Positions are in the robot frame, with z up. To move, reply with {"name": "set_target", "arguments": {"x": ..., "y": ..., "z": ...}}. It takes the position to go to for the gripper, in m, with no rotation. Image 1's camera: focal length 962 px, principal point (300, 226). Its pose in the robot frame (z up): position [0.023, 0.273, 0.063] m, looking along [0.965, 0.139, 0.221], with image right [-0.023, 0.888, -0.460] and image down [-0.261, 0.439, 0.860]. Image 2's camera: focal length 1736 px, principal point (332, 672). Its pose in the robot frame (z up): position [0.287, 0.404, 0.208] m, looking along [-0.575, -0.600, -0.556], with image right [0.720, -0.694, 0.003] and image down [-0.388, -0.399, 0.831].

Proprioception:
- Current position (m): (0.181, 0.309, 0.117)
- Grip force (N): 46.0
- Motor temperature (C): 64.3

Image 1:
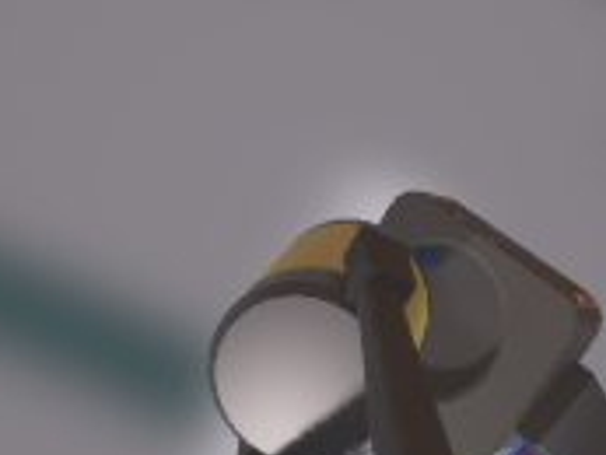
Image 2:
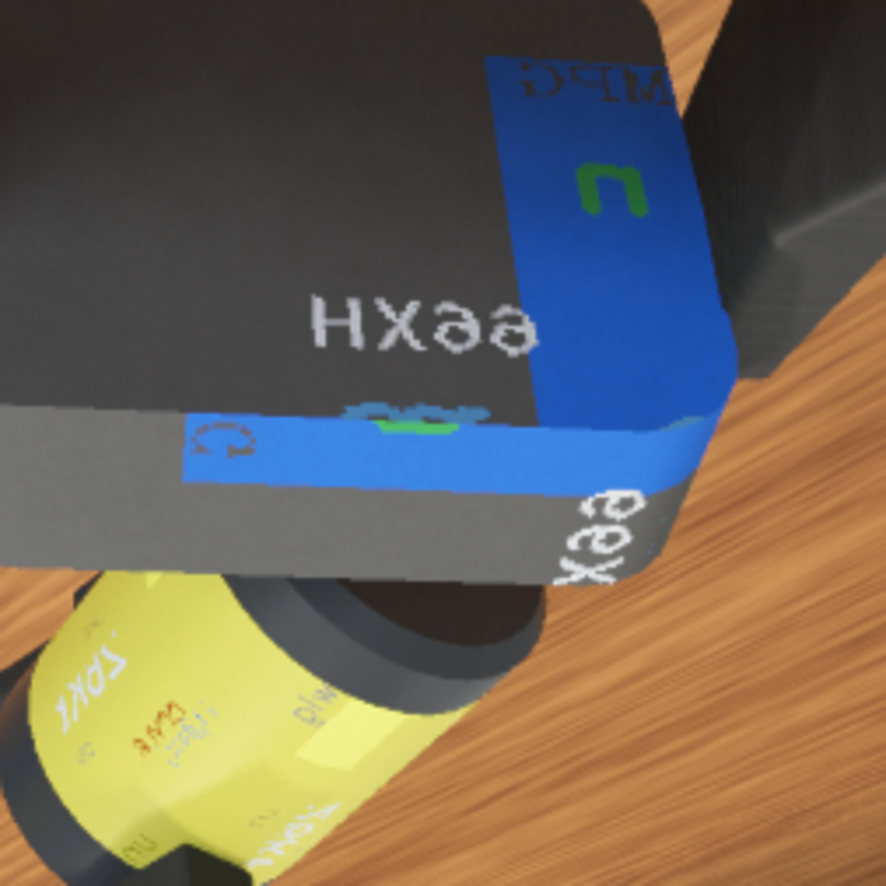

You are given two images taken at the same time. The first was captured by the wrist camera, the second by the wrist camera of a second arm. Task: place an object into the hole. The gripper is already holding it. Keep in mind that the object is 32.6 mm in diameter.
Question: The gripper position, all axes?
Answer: (0.181, 0.309, 0.117)
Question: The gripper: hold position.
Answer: {"name": "set_target", "arguments": {"x": 0.181, "y": 0.309, "z": 0.117}}
